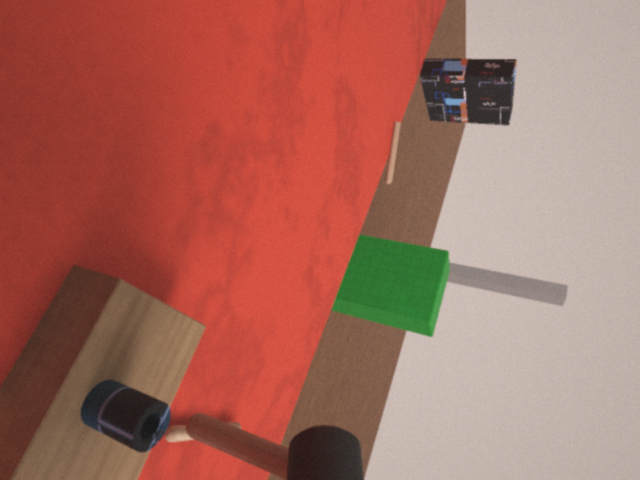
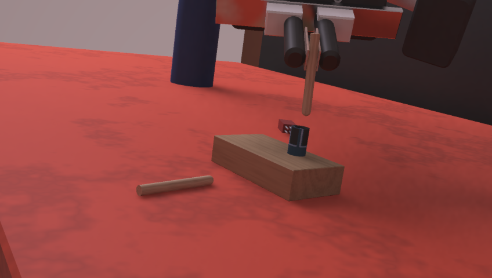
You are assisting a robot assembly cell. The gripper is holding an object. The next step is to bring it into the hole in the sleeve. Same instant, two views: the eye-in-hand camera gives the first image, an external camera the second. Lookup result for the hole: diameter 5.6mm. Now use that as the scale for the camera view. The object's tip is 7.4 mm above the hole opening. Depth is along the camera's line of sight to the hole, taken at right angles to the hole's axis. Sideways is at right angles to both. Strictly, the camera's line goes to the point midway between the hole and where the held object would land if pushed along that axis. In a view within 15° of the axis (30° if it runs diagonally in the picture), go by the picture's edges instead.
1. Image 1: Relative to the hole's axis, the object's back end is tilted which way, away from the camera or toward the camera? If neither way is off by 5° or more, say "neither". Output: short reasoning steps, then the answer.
If it were straight, the object would be seen about 58° from end-on
It's seen about 61° from end-on
Its back end leans 61 - 58 = 3° away from the camera, so its leading end points toward the camera
Answer: neither
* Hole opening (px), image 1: (152, 426)
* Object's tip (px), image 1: (188, 421)
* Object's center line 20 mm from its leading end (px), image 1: (271, 457)
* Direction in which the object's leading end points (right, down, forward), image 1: [-0.92, -0.19, 0.35]
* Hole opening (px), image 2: (300, 127)
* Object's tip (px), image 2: (305, 115)
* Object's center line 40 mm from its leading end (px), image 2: (314, 43)
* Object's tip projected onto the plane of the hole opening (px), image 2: (303, 128)
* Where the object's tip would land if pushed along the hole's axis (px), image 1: (162, 410)

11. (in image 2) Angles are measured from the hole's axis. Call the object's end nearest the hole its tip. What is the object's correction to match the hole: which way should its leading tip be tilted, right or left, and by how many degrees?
Left, 2 degrees
